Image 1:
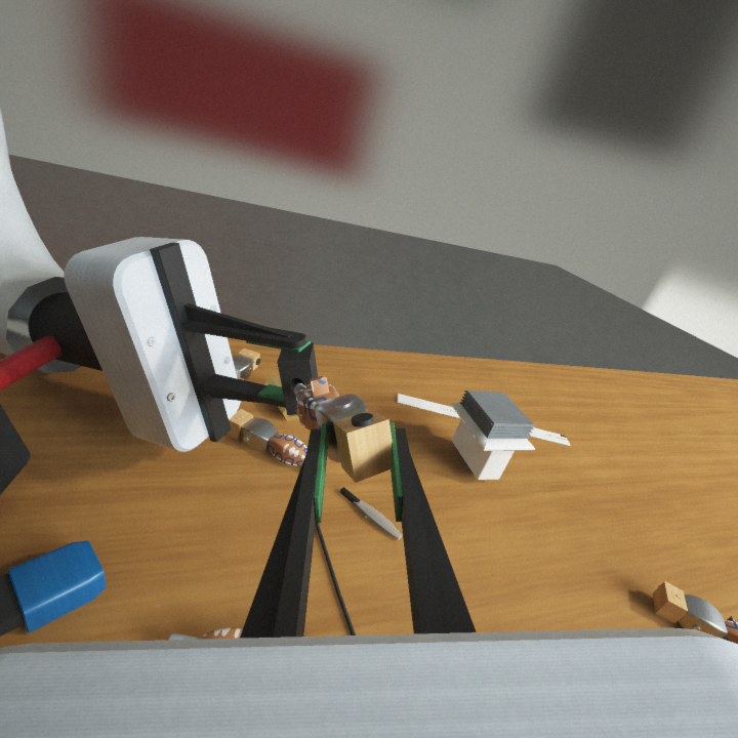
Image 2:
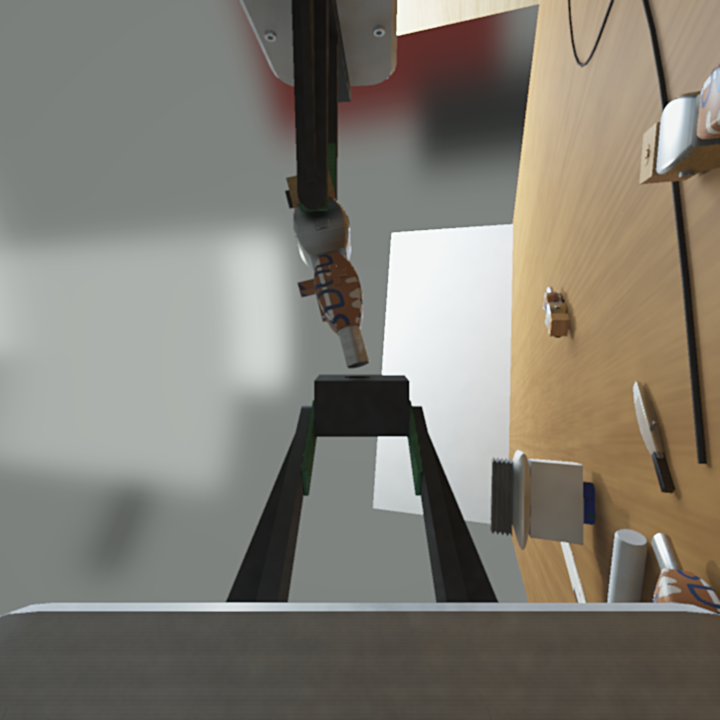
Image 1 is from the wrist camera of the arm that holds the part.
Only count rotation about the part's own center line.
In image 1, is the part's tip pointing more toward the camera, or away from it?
Away
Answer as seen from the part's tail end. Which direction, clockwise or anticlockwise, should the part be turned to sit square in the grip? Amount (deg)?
Clockwise, 9°
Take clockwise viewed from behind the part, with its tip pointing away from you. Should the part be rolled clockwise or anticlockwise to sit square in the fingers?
Clockwise
